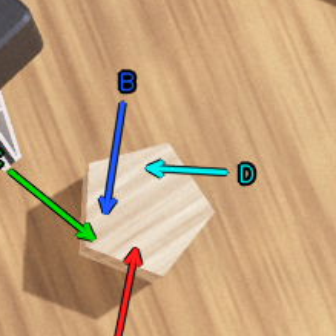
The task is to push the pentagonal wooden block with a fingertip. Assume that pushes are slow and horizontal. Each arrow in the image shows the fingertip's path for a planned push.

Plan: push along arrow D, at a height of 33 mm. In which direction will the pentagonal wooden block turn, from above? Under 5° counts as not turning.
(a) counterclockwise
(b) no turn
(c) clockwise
a
